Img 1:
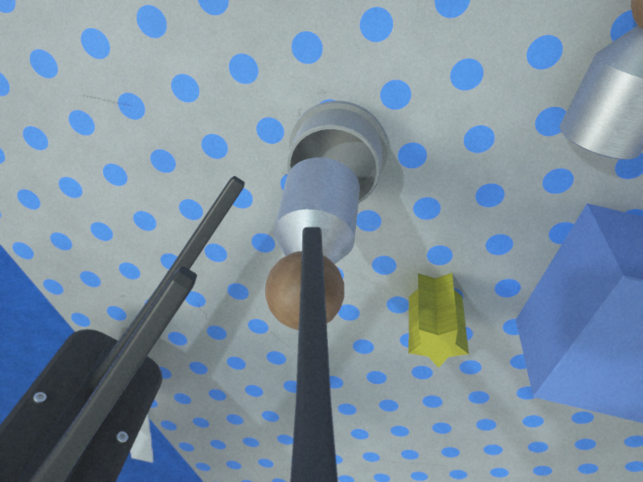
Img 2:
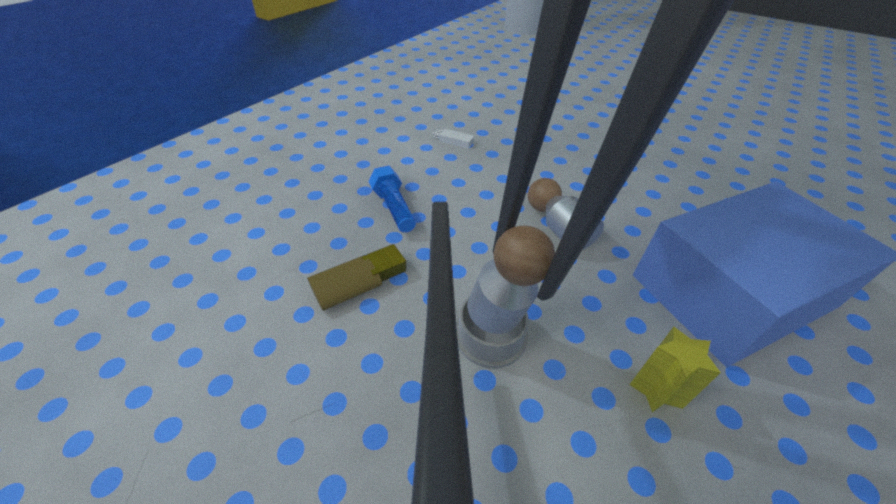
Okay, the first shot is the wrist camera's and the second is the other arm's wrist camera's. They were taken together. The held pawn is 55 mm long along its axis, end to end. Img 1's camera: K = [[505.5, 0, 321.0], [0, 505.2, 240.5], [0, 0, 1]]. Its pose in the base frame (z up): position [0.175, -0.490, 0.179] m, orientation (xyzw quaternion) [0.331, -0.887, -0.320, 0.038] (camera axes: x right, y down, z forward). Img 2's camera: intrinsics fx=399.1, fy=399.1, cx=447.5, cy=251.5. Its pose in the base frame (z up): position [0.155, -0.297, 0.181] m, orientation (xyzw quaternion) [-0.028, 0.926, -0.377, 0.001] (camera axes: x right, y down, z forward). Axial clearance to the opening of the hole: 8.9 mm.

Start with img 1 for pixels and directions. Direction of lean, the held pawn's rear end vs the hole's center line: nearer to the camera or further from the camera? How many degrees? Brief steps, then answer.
If it were straight, the held pawn would be seen about 31° from end-on
It's seen about 43° from end-on
Its rear end leans 43 - 31 = 12° further from the camera, so its leading end points nearer to the camera
So: 12° further
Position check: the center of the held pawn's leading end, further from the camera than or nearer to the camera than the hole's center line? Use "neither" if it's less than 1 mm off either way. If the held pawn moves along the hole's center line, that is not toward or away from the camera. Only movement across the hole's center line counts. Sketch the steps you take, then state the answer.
Img 1: leading end at [322, 185], hole at [332, 169]
Img 2: leading end at [494, 308], hole at [494, 315]
Let g be the gap along the axis, d the offset away from img 1's camera, and s the offset to the right in img 1
s ≈ -1.9 mm
In img 1 it looks 6.0 mm out along the axis: 0.49 g + 0.87 d + 0.01 s = 6.0
In img 2 it looks 3.1 mm out along the axis: 0.59 g - 0.66 d + 0.46 s = 3.1
Solving: g = 8.9 mm, d = 1.9 mm
So: Further
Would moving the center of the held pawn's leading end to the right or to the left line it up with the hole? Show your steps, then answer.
Leading end at [322, 185], hole at [332, 169]
Gap along the axis ≈ 8.9 mm
Pushed straight in, it lands at [326, 172]
Its miss has a component of 5.4 px to the left
Scale that way ≈ 2.82 px/mm
Offset = 5.4 / 2.82 = 1.9 mm
So: Right
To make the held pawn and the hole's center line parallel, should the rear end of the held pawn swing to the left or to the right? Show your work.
Leading end at [322, 185]
10 mm back along its center line: [319, 206]
If it were straight, that would be at [318, 200]
The difference has a component of 2.1 px to the right
At about 3.06 px/mm, that's 2.1 / 3.06 = 0.7 mm
Its rear end leans asin(0.7 / 10) = 4° that way, so its leading end points to the left
So: Left
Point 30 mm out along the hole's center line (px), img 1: [320, 216]
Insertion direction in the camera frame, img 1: [0.14, -0.59, 0.79]
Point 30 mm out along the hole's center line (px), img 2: [501, 274]
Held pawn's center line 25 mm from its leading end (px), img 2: [509, 281]
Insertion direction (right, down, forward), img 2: [-0.02, 0.70, 0.72]
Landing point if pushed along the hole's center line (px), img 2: [492, 319]
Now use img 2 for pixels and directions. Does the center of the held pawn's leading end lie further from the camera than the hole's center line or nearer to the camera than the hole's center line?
Nearer
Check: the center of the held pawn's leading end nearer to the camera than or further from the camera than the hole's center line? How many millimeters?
2.7 mm nearer
